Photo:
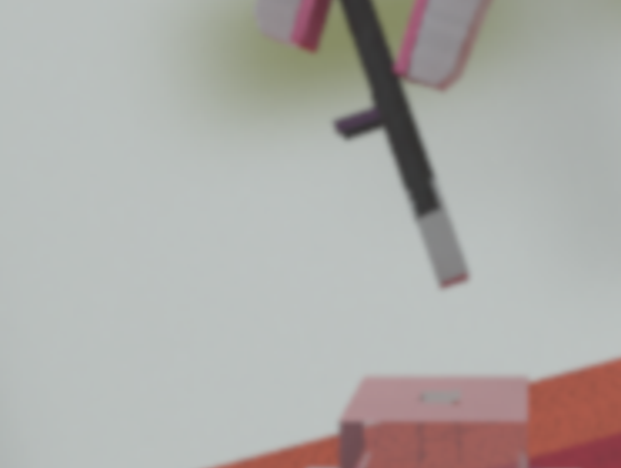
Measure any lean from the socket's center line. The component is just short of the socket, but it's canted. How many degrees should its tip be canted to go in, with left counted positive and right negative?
+19°
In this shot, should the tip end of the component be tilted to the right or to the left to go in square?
It should be tilted to the left.
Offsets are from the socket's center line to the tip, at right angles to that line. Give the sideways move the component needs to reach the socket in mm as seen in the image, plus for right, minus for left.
-1.4 mm
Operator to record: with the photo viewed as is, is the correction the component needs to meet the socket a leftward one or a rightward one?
Leftward
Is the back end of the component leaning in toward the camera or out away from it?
away
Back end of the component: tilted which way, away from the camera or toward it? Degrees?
Away from the camera, 18°
